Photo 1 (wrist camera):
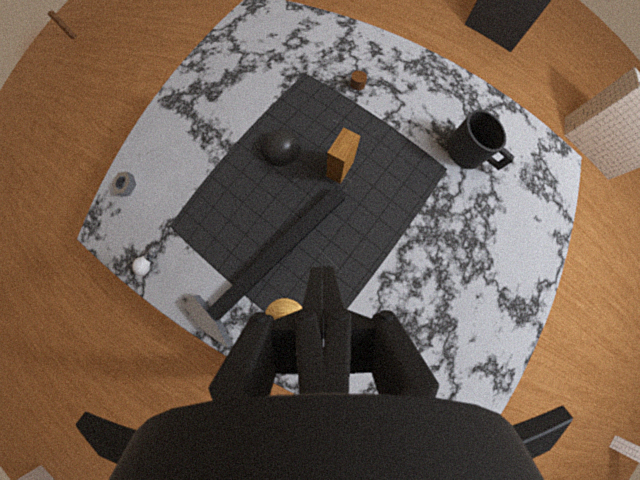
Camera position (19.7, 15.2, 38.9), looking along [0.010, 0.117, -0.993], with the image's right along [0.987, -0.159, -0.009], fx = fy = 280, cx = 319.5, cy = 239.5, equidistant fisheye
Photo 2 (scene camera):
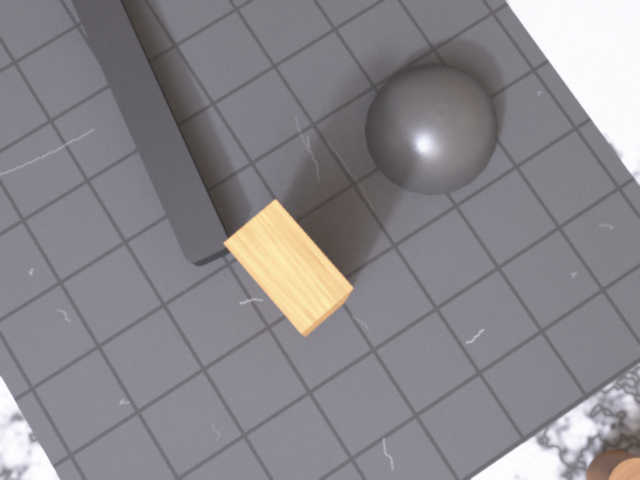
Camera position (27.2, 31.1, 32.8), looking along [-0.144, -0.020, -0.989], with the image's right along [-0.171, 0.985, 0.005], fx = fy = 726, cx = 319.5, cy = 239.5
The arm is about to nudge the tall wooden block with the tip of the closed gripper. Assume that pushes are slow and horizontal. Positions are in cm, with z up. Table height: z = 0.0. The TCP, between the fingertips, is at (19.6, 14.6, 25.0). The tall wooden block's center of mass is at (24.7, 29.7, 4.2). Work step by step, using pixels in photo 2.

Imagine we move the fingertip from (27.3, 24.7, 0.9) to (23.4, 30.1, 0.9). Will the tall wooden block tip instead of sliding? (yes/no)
Center of mass: (292, 277)
Path: (171, 323) to (309, 257)
The push is 0.9 cm up, and the edge of the base is 1.3 cm past the center of mass.
Tipping takes table friction over about 1.4, and most tables have less.
Answer: no
